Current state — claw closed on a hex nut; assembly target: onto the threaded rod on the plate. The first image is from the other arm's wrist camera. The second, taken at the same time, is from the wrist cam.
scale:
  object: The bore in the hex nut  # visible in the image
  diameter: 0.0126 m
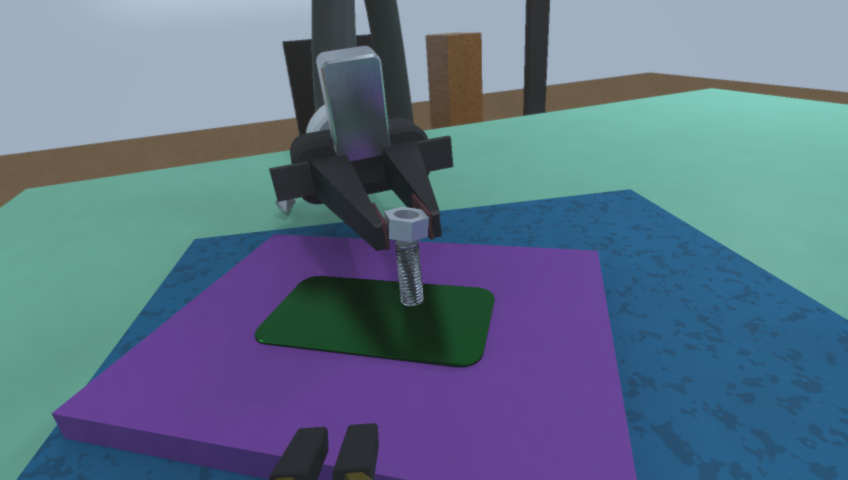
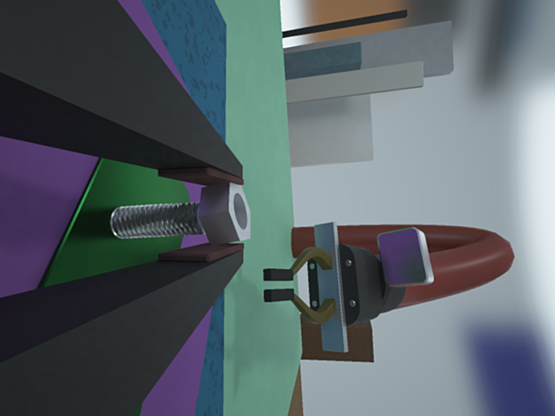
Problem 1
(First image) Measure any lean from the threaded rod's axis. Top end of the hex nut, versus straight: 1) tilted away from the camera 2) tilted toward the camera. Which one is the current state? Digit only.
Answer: 1
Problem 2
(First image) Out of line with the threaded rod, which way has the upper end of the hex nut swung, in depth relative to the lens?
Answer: Away from the lens
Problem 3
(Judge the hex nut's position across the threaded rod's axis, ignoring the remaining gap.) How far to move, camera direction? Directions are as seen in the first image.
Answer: 2.1 mm toward the camera.
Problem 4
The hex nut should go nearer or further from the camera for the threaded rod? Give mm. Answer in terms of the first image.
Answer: Nearer, 2.1 mm.
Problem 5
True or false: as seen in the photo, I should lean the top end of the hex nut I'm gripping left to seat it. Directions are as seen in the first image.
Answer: True
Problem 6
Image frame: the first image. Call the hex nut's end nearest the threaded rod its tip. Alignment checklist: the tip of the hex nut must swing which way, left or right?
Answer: right
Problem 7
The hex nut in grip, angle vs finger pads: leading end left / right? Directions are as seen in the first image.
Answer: left
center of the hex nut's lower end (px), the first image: (405, 233)
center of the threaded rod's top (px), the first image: (406, 242)
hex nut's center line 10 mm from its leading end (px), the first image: (406, 214)
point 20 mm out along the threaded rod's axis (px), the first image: (403, 203)
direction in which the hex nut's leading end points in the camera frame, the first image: [-0.06, 0.92, 0.39]
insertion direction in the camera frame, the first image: [0.07, 0.90, 0.43]
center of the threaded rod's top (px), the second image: (205, 217)
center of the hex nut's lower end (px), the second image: (212, 216)
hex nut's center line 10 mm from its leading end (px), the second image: (240, 211)
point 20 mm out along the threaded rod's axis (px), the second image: (261, 214)
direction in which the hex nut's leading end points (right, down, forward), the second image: [-0.96, 0.19, 0.20]
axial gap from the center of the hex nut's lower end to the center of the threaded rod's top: 3.5 mm
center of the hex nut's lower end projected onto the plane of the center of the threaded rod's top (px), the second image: (203, 217)
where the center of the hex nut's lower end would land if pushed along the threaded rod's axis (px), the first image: (406, 240)
